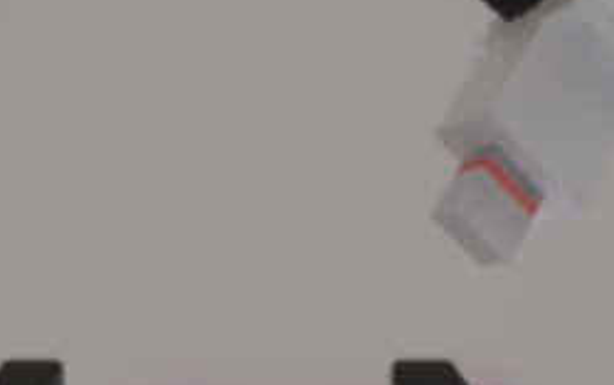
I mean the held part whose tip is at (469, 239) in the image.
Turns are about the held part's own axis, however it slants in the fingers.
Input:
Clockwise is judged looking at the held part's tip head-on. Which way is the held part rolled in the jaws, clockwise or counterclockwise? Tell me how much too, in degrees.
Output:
Clockwise, 6.6°

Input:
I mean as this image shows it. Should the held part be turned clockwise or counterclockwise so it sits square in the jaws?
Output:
Counterclockwise
